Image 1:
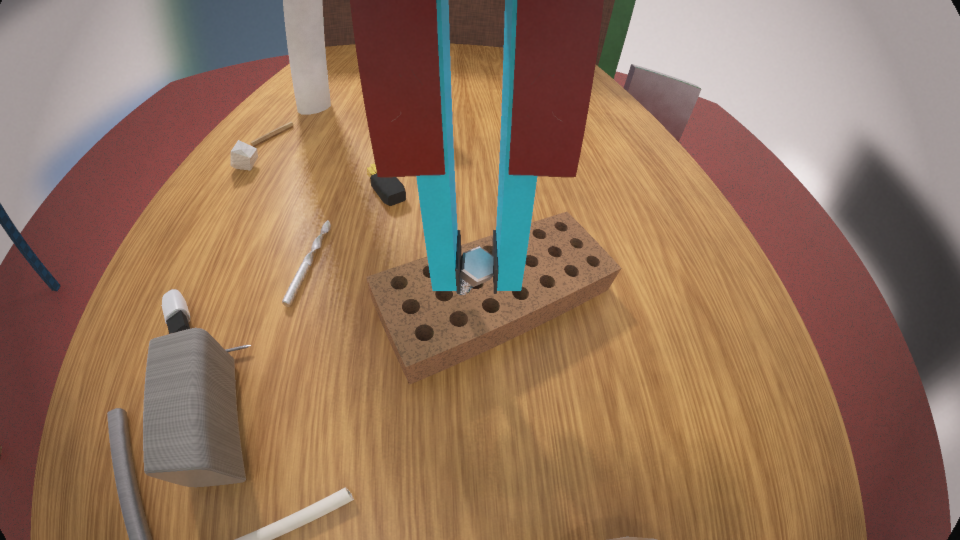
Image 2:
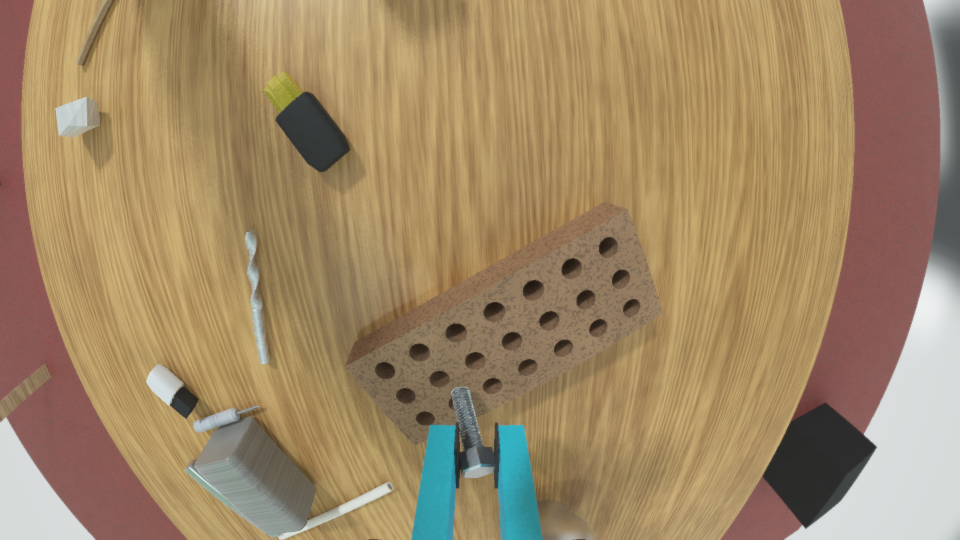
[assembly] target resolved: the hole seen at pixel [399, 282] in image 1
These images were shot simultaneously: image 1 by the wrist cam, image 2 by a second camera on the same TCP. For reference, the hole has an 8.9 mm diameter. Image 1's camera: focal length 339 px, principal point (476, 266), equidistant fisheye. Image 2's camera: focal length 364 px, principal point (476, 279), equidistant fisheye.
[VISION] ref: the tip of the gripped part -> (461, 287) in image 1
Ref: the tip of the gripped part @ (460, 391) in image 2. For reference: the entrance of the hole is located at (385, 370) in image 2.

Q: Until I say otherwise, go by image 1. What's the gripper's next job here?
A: Tilt the gripped part's rear end 5.0° to the left and 22.4° away from the viewer, pivoting on its tip. Move the gripped part 30.8 mm to the left and 9.4 mm away from the viewer. Then push it straight in.
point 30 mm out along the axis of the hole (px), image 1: (394, 240)
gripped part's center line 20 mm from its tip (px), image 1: (470, 275)
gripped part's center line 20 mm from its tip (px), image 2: (469, 433)
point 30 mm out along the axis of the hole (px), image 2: (375, 415)
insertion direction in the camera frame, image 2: [-0.10, -0.33, 0.94]
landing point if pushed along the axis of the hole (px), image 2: (458, 380)
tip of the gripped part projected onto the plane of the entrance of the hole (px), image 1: (460, 296)

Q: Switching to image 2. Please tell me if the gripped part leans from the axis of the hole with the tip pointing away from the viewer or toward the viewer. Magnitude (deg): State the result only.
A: 21.0° toward

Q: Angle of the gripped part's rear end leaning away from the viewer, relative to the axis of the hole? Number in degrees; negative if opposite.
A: 21.0
